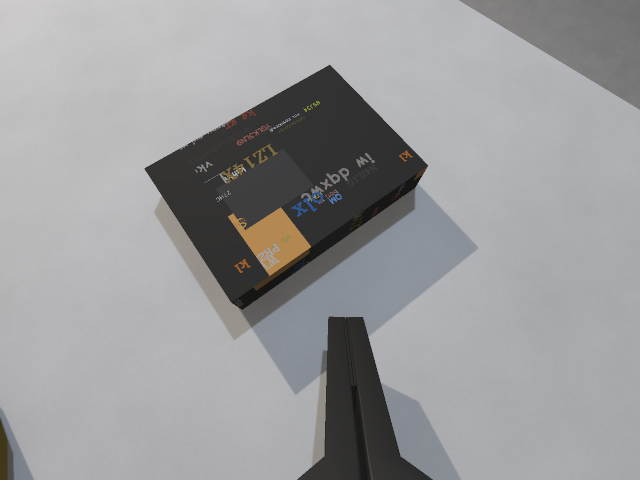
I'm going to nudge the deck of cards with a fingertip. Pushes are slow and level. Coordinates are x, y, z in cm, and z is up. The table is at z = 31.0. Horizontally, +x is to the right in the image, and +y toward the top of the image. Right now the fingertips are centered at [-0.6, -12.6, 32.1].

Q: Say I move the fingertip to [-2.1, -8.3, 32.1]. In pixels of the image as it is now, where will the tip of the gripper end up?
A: [303, 219]

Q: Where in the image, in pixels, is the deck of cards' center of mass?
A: [289, 178]

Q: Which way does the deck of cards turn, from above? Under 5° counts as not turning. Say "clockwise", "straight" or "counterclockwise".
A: straight

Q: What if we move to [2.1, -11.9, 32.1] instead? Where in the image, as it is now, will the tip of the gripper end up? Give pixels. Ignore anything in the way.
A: [419, 315]

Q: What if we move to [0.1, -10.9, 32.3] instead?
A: [364, 284]

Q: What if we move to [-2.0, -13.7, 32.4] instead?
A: [301, 370]
